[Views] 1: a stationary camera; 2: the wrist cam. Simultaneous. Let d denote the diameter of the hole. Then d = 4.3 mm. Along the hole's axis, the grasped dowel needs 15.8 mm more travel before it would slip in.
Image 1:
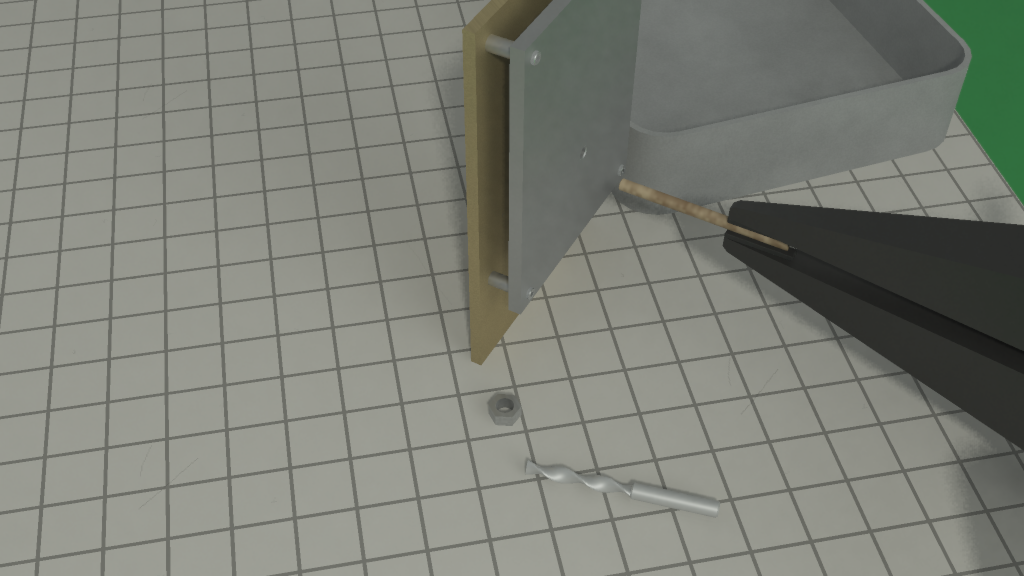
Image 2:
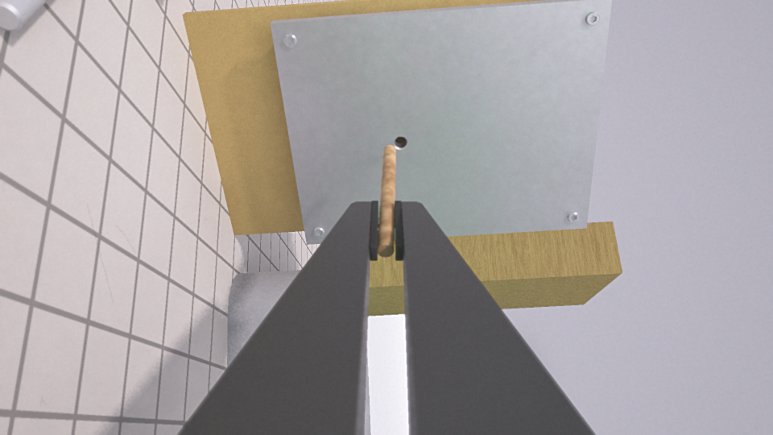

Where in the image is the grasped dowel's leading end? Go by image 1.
[620, 183]
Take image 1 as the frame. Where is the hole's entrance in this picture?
[583, 152]
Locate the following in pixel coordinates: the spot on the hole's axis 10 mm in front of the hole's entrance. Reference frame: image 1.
[611, 162]
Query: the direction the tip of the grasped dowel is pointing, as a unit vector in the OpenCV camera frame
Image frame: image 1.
[-0.88, -0.36, 0.31]
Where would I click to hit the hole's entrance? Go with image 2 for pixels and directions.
[400, 142]
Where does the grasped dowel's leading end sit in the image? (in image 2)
[389, 150]
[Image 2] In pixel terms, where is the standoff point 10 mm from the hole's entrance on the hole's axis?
[401, 154]
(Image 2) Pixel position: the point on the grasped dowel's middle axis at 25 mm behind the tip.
[388, 186]
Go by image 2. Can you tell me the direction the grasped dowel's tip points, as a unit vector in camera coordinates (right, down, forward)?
[0.02, -0.50, 0.86]
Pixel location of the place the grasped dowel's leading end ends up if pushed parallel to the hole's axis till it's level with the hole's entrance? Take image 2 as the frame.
[389, 132]
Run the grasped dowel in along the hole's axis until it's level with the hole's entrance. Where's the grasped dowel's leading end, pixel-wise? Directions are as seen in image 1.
[577, 168]
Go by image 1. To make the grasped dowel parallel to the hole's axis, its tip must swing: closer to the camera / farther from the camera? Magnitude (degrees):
1° farther
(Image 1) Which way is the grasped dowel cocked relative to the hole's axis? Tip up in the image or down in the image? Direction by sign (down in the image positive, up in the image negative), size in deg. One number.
0
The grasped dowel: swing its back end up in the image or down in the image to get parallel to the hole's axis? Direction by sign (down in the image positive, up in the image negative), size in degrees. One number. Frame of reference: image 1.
0
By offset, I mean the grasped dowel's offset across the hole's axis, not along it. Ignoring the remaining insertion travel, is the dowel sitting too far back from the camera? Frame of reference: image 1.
No.
